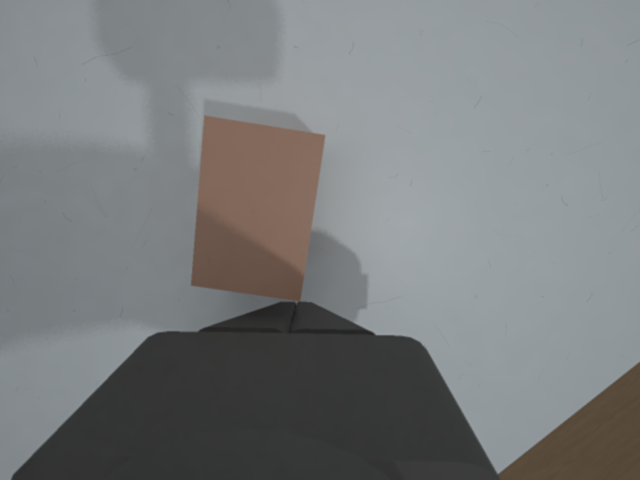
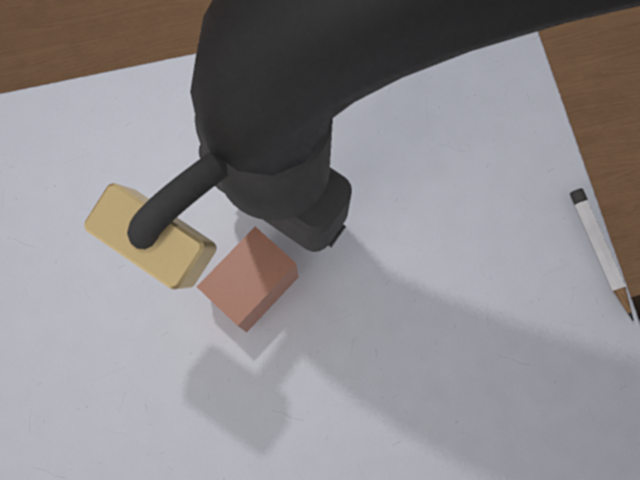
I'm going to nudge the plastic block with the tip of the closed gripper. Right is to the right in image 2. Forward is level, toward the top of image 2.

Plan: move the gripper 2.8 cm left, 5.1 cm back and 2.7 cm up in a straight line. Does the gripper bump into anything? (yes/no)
yes
